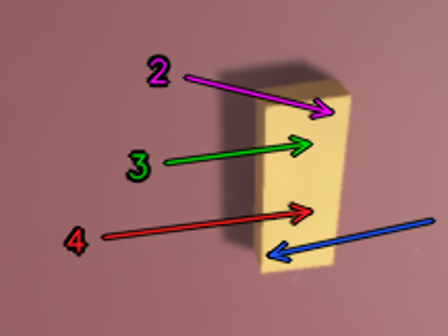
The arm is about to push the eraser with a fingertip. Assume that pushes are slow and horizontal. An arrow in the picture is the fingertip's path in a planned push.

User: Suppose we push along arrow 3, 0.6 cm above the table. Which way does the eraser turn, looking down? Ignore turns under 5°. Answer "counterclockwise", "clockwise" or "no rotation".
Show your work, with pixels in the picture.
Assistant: The push goes from (166, 162) to (309, 144).
In the picture, it goes mostly right.
The center of mass is at (296, 182).
The push's line passes above the center of mass.
Pushing right, above the center of mass, turns it clockwise.
Answer: clockwise
